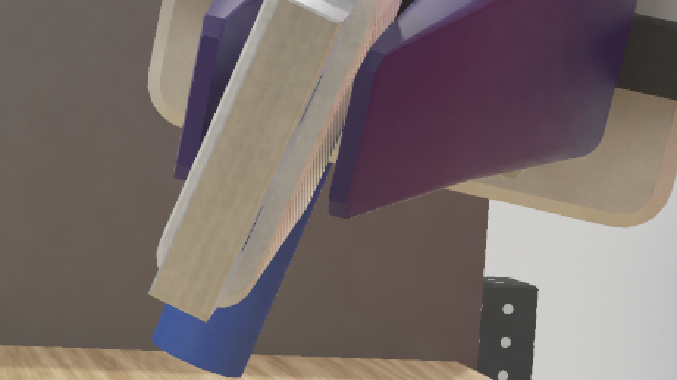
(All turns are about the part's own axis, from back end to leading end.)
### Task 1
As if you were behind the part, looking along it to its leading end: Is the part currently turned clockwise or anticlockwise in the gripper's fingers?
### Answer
Anticlockwise
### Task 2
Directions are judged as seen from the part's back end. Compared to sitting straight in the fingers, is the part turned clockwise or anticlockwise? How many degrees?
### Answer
12.9 deg anticlockwise
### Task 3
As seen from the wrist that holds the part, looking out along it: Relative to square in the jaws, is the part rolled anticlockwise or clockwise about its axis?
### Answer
Anticlockwise
